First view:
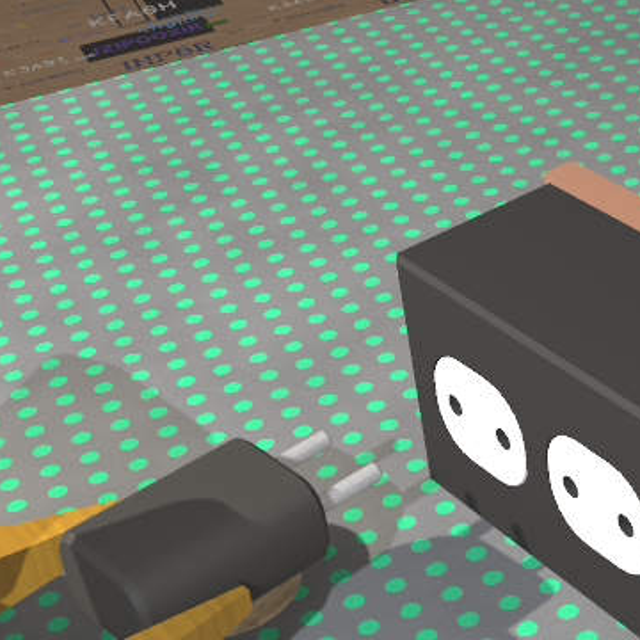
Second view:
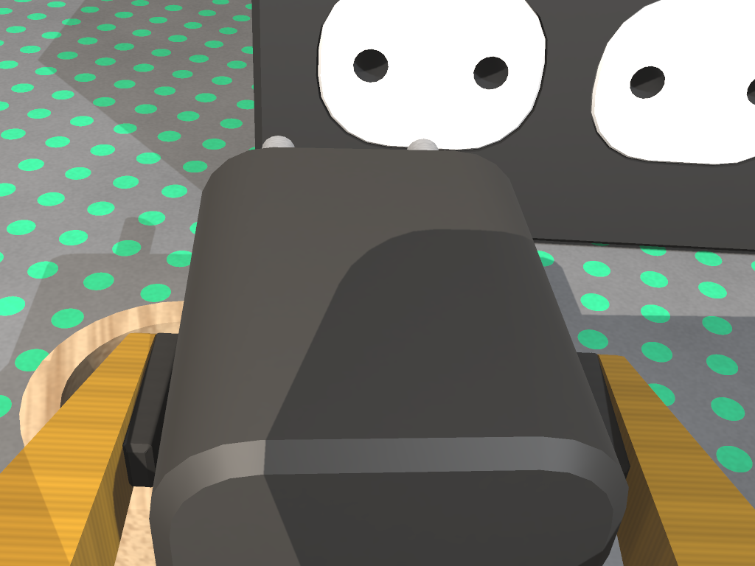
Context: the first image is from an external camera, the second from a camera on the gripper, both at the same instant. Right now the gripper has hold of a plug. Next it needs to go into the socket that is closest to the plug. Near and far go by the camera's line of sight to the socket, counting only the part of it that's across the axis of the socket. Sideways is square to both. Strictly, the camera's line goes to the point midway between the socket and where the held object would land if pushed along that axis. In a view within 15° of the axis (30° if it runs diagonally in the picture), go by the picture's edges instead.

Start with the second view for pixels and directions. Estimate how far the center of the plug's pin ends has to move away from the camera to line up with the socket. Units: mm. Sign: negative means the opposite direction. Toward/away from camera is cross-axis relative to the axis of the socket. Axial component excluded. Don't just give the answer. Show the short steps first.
The second view: tip at (350, 150), socket at (431, 69)
The first view: tip at (351, 454), socket at (478, 422)
Let g be the gap along the axis, d the offset away from the second view's camera, and s the offset to the right in the second view
s ≈ -12.0 mm
In the second view it looks 8.8 mm out along the axis: 0.4 g + 0.91 d + 0.1 s = 8.8
In the first view it looks 28.4 mm out along the axis: 0.91 g + 0.23 d - 0.35 s = 28.4
Solving: g = 26.8 mm, d = -0.8 mm
Final answer: 0.8
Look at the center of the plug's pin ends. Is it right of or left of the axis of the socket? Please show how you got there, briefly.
Tip at (350, 150), socket at (431, 69)
Gap along the axis ≈ 26.9 mm
Pushed straight in, it lands at (354, 67)
Its miss has a component of 76.0 px left
Scale that way ≈ 6.36 px/mm
Offset = 76.0 / 6.36 = 11.9 mm
Final answer: left
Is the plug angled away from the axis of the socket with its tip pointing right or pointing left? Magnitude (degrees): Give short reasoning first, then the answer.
Tip at (350, 150)
50 mm back along its center line: (379, 427)
If it were straight, that would be at (336, 428)
The difference has a component of 42.7 px right
At about 11.56 px/mm, that's 42.7 / 11.56 = 3.7 mm
Its tail end leans asin(3.7 / 50) = 4° that way, so its tip points left
Final answer: left, 4 deg
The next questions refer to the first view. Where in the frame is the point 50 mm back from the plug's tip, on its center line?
(158, 567)
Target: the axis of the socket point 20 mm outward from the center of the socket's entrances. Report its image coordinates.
(406, 461)
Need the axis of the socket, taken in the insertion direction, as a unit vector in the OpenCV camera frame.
[0.73, -0.34, 0.60]
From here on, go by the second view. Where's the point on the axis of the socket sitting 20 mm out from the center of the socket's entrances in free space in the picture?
(438, 128)
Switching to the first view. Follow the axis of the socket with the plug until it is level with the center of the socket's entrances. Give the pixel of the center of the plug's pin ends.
(449, 402)
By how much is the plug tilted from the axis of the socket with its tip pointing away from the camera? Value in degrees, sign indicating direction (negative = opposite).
3
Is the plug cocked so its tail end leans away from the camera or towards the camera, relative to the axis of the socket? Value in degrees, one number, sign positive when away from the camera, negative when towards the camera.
-3
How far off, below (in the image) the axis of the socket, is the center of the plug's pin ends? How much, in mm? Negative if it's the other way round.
-7.2
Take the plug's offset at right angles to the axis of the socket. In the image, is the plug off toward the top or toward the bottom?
Top
